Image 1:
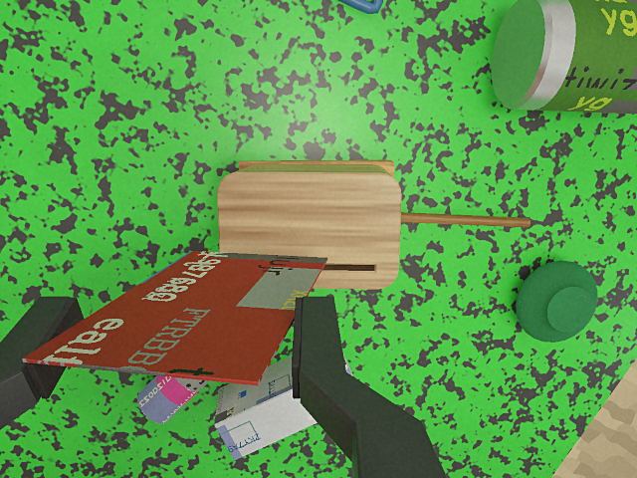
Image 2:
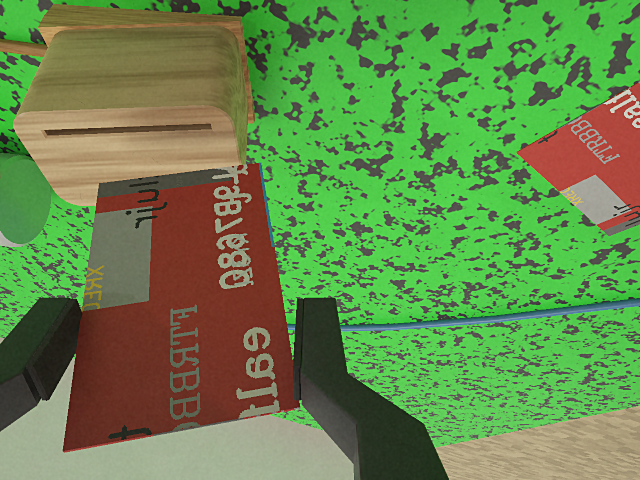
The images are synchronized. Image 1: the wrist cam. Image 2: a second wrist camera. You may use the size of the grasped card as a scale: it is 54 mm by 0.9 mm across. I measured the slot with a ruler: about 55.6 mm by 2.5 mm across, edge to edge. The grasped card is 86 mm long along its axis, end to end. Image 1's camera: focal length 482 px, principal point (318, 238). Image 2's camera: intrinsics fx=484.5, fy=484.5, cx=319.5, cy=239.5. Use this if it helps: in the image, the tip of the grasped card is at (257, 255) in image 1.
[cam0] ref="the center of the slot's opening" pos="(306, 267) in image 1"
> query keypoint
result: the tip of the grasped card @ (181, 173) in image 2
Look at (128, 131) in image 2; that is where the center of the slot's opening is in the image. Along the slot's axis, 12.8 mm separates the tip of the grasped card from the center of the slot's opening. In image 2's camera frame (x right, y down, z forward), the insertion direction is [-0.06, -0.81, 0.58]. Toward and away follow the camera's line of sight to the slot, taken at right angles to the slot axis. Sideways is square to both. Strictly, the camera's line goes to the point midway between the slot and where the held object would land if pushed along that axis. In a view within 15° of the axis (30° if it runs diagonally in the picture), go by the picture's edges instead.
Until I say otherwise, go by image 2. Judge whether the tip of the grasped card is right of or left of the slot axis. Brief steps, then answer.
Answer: Tip at (181, 173), slot at (128, 131)
Gap along the axis ≈ 12.8 mm
Pushed straight in, it lands at (185, 146)
Its miss has a component of 59.2 px right
Scale that way ≈ 3.08 px/mm
Offset = 59.2 / 3.08 = 19.2 mm
So: Right
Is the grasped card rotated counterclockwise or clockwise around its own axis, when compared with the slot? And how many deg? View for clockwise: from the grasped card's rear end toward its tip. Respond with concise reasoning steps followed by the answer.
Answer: Across its tip, its midline runs from (103, 183) to (257, 163)
Matched to the slot, that would run from (103, 183) to (257, 163)
So it's rolled about 0°
So: 0°
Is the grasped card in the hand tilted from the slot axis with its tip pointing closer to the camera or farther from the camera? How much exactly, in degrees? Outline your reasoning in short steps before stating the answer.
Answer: If it were straight, the grasped card would be seen about 47° from end-on
It's seen about 43° from end-on
Its rear end leans 47 - 43 = 4° closer to the camera, so its tip points farther from the camera
So: Farther, 4°
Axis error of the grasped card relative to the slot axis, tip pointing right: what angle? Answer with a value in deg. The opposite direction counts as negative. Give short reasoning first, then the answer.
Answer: Tip at (181, 173)
50 mm back along its center line: (183, 298)
If it were straight, that would be at (162, 304)
The difference has a component of 18.5 px right
At about 3.73 px/mm, that's 18.5 / 3.73 = 5.0 mm
Its rear end leans asin(5.0 / 50) = 6° that way, so its tip points left
So: -6
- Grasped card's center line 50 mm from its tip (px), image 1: (203, 305)
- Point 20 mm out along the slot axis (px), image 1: (301, 282)
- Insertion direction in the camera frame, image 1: [0.06, -0.22, 0.97]
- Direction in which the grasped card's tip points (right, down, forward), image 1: [0.18, -0.25, 0.95]
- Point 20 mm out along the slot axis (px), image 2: (117, 174)
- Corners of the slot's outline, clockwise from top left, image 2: (43, 131), (210, 124), (211, 130), (46, 137)
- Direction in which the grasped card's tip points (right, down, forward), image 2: [-0.18, -0.77, 0.61]
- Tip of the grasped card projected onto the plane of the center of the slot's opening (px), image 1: (263, 247)
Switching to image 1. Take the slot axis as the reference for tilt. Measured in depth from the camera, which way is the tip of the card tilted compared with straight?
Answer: Toward the camera
